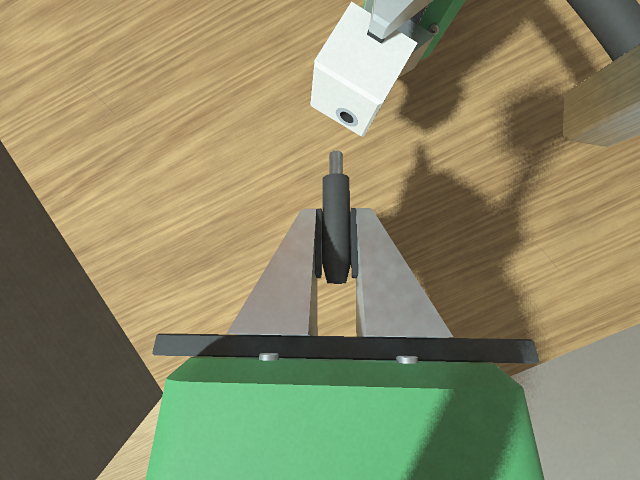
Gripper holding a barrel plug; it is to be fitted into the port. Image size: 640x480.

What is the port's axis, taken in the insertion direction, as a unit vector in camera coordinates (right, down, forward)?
[0.49, -0.86, 0.11]
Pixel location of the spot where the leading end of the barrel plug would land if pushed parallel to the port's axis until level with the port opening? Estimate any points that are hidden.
(353, 122)
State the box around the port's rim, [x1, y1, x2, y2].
[339, 111, 353, 123]
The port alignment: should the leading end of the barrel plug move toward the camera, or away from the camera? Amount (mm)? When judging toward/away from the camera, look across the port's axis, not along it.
Toward, 0.2 mm
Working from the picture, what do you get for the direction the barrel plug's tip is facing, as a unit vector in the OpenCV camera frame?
[0.01, -0.98, 0.19]
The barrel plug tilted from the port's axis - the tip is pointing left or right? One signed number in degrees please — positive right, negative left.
-28
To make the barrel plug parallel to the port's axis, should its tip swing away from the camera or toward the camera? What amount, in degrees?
Toward, 10°
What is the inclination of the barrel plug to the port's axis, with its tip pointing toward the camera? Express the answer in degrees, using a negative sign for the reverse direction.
-10
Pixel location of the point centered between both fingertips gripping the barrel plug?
(336, 211)
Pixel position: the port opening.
(346, 117)
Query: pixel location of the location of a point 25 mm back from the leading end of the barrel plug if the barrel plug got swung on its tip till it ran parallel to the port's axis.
(303, 207)
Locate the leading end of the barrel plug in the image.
(335, 152)
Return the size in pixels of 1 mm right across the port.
2.6
